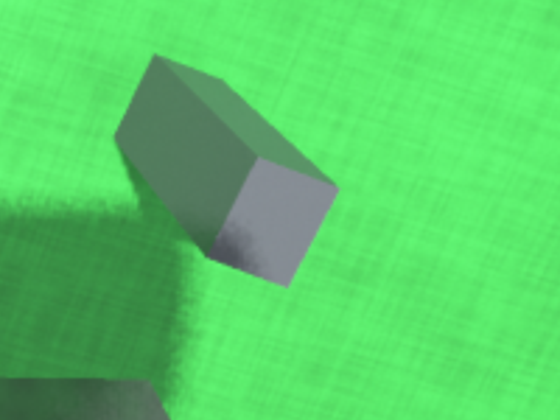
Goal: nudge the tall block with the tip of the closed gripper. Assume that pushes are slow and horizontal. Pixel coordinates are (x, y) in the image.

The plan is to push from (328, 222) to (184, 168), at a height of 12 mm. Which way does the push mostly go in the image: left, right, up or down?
left

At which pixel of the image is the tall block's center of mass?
(214, 160)

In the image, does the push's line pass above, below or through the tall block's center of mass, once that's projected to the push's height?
Below it

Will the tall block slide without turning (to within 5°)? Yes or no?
No
